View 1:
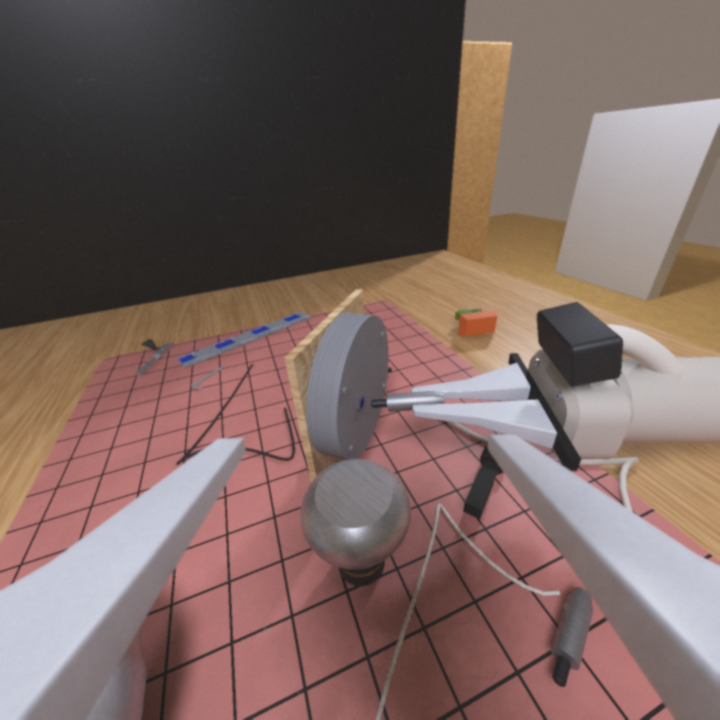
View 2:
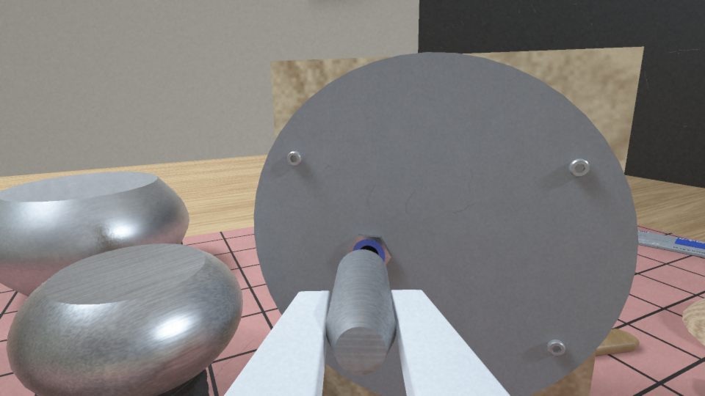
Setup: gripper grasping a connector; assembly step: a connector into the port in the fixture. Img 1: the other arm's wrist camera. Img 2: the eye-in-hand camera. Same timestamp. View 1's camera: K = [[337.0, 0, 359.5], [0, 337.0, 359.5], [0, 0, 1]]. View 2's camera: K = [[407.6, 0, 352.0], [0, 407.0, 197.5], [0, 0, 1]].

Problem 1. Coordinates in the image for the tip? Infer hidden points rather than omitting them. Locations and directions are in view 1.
(371, 403)
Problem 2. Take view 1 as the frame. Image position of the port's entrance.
(361, 403)
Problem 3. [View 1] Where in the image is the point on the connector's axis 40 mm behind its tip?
(433, 399)
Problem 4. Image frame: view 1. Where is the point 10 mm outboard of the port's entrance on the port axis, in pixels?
(376, 406)
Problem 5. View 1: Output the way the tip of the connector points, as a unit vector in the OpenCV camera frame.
[-0.98, 0.09, 0.19]
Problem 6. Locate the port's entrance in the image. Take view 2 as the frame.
(368, 255)
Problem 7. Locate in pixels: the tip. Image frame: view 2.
(362, 260)
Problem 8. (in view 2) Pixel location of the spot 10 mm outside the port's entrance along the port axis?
(359, 269)
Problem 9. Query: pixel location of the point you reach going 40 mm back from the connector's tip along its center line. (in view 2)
(360, 331)
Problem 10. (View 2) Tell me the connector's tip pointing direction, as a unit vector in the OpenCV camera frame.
[0.03, -0.14, 0.99]
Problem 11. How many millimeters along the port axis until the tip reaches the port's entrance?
7 mm
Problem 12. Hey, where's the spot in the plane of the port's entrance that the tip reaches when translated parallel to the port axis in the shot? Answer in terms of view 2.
(368, 250)
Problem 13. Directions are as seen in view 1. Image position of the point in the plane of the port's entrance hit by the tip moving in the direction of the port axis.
(361, 402)
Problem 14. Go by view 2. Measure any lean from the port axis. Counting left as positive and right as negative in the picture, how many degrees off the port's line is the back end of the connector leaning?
-14°
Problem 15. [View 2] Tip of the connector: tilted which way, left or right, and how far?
14° to the left
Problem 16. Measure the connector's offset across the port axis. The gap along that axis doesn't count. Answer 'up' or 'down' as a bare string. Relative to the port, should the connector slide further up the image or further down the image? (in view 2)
down
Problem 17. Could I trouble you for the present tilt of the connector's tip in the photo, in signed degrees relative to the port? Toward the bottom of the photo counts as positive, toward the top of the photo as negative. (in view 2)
+7°
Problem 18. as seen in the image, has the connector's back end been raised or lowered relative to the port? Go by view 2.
it's been raised.
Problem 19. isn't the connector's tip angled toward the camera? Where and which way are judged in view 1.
yes
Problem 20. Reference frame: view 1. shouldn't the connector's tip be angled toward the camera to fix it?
no
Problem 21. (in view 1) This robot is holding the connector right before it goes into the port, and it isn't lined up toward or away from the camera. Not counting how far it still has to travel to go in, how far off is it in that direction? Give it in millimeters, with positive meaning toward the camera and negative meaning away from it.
+1 mm
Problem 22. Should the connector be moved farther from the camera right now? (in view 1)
Yes
